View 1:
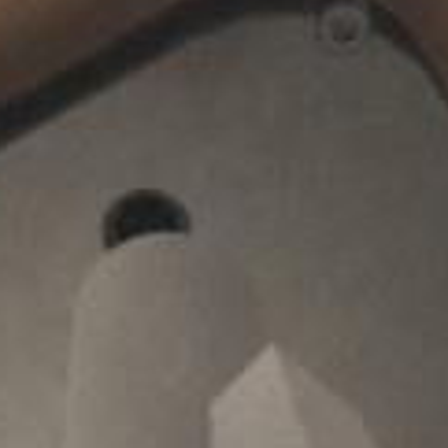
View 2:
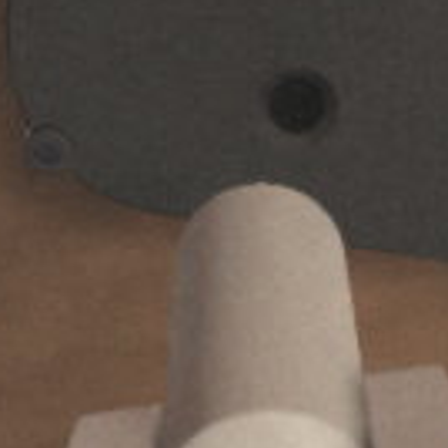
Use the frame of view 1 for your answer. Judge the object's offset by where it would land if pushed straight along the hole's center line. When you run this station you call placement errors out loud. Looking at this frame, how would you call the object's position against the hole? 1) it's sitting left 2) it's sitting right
2
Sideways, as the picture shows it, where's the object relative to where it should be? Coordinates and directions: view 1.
Too far right
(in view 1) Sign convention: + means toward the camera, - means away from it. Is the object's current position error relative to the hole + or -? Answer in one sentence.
The error is +.
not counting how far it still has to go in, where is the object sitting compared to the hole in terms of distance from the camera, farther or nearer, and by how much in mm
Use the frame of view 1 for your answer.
nearer, 5 mm
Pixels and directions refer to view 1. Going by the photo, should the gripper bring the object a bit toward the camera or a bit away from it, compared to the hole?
A bit away from the camera, 5 mm.
